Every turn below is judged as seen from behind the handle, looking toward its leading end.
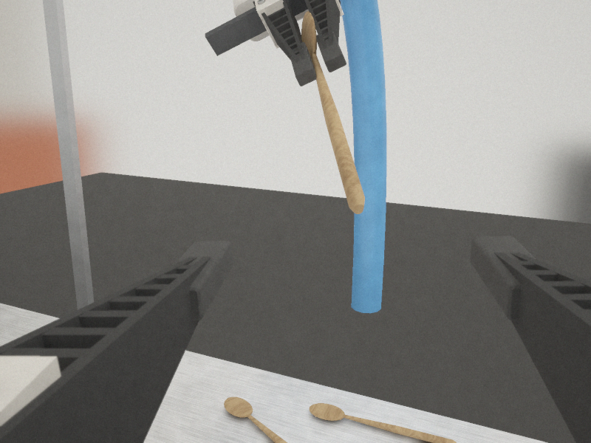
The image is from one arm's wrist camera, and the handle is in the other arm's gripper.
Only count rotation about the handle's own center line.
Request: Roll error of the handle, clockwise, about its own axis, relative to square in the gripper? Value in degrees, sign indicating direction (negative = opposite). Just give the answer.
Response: -30
